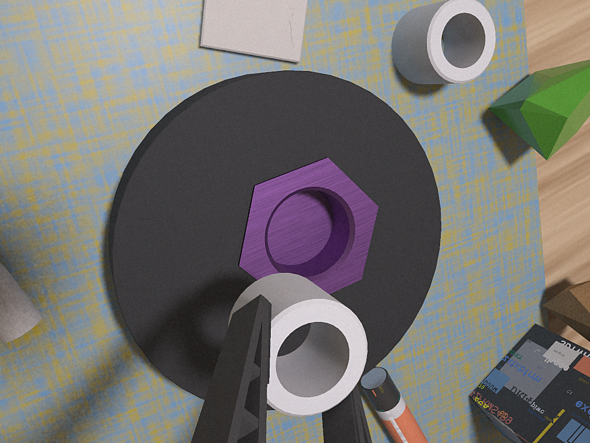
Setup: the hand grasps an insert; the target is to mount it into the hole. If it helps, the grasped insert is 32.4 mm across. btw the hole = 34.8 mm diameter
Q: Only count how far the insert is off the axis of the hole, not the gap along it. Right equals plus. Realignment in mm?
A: 29 mm
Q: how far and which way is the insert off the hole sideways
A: 29 mm left
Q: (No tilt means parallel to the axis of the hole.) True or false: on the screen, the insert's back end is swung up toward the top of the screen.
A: True
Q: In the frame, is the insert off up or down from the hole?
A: down
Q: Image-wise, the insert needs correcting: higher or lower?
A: Higher
